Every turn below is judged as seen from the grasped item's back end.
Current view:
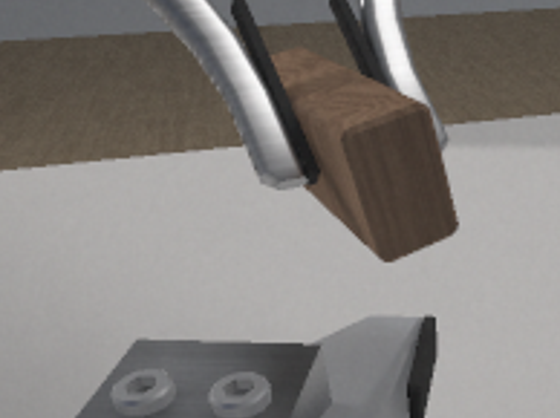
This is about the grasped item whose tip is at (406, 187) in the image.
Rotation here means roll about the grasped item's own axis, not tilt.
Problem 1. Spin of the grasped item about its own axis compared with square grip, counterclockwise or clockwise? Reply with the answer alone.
Clockwise
